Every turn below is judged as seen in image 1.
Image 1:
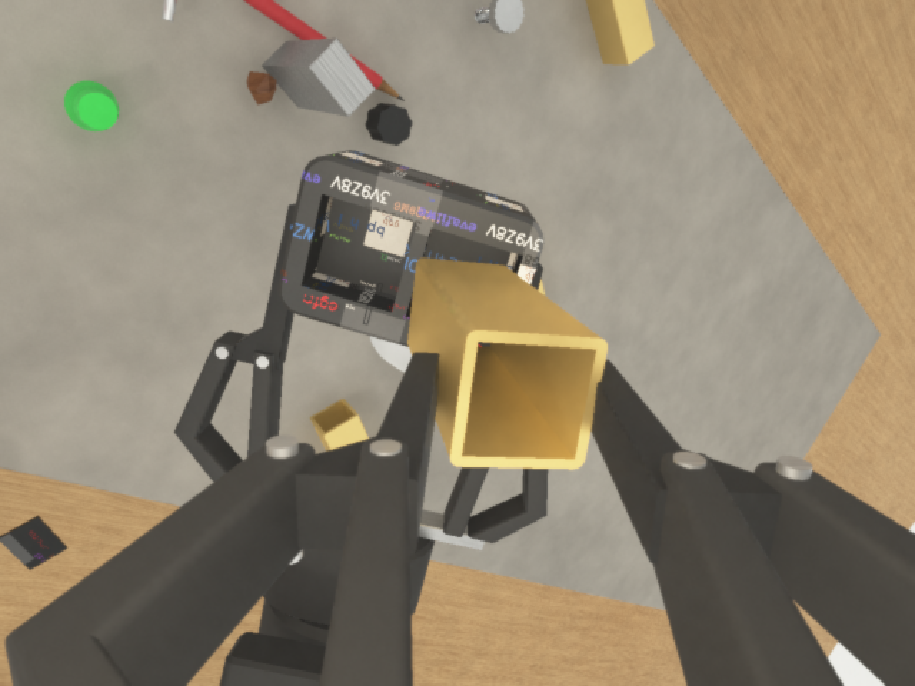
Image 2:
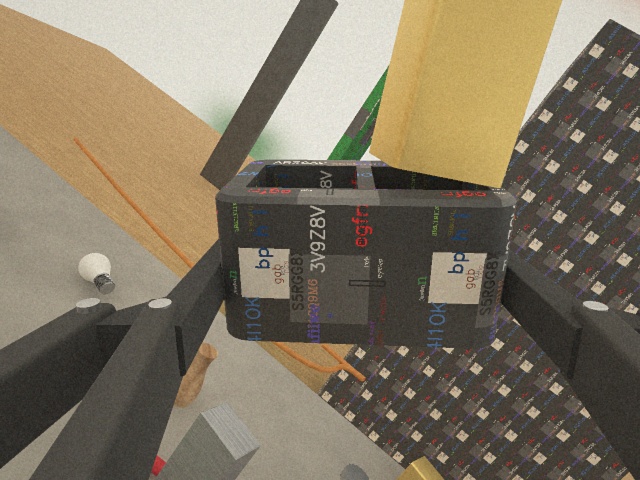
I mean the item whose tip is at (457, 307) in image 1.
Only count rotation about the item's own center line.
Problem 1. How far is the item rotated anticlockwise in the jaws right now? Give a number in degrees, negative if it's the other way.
-5
